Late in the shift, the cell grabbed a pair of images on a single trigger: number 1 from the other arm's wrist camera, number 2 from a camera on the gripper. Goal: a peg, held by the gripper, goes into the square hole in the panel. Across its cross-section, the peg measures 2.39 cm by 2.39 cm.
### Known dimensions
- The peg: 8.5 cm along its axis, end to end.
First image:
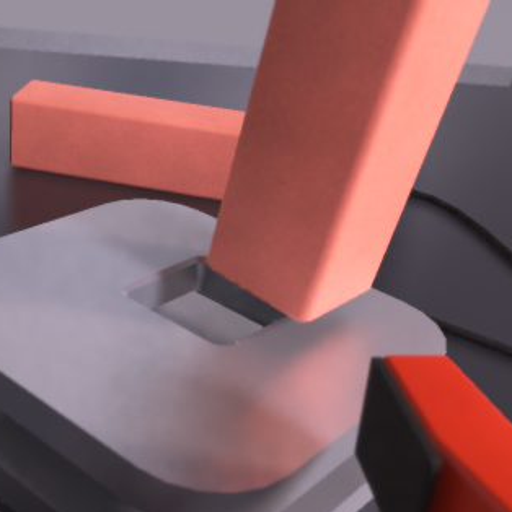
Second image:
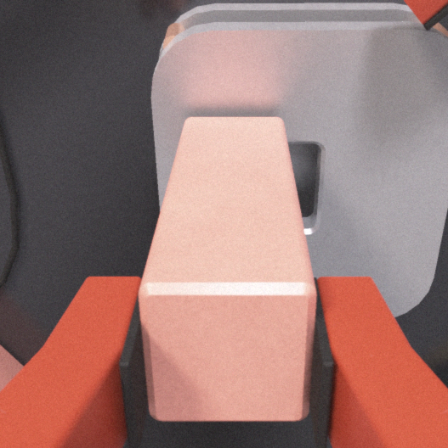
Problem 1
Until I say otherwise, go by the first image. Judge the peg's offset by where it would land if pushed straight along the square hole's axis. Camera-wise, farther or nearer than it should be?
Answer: Farther
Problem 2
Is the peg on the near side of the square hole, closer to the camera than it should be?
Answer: No
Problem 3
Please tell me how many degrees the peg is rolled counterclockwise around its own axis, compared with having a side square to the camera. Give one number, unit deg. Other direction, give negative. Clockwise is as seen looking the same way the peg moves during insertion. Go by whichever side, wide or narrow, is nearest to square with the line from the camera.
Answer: -26
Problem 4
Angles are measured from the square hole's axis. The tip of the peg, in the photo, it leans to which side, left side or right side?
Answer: left
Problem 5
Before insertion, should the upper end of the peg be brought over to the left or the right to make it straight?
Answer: left
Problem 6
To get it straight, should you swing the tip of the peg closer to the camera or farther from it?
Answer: closer
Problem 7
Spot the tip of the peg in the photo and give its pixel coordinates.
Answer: (287, 279)
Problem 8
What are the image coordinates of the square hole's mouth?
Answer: (212, 296)
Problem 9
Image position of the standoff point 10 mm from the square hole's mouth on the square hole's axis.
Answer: (220, 249)
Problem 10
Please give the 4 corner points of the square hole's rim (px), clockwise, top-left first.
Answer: (121, 290), (203, 255), (301, 302), (222, 345)
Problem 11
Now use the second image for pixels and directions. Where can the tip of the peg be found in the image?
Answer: (234, 163)
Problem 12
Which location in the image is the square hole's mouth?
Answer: (272, 190)
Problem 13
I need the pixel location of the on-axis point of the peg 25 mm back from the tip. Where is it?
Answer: (233, 201)
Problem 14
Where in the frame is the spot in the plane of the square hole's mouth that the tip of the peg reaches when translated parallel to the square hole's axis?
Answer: (234, 156)
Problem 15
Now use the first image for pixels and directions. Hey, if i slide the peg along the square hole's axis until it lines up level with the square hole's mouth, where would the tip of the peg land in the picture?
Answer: (282, 300)
